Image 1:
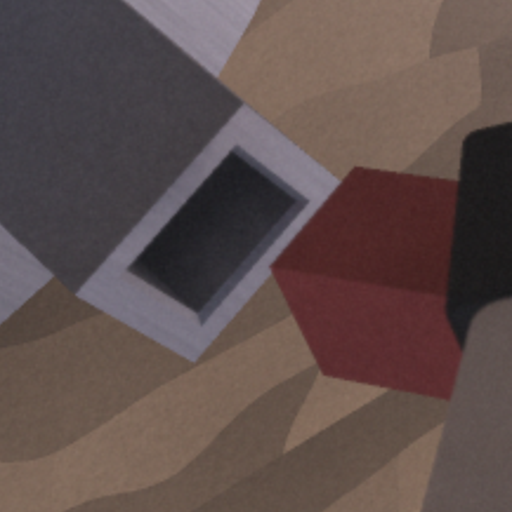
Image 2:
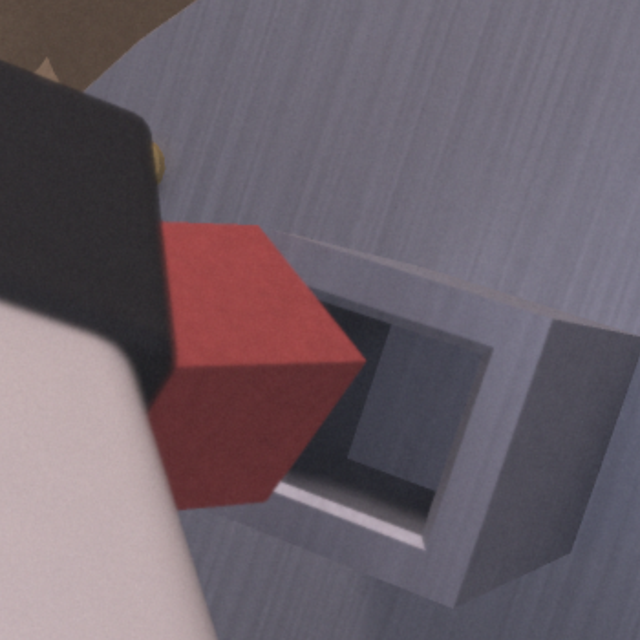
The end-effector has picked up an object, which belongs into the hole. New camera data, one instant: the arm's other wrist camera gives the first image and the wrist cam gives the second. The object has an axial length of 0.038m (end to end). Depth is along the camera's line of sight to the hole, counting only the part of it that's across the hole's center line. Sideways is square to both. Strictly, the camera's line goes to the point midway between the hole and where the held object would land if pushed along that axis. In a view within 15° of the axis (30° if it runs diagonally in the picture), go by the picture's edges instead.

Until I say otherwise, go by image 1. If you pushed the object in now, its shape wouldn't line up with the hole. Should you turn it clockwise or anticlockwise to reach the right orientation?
Turn it anticlockwise.

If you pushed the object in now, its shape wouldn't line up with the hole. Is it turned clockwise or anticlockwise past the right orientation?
It's turned clockwise past it.

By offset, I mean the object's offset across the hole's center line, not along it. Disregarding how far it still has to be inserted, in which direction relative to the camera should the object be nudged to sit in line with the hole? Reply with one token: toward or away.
toward

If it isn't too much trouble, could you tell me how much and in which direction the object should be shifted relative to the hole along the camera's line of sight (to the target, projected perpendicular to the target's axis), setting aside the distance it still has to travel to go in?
1.3 mm toward the camera

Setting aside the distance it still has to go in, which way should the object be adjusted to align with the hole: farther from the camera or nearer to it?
Nearer

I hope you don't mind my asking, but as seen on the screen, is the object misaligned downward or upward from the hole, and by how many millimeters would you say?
Upward, 3.2 mm

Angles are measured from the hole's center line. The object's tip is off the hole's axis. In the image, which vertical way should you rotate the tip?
Up

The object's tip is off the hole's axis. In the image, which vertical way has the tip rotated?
Down

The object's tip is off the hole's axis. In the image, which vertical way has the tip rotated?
Down
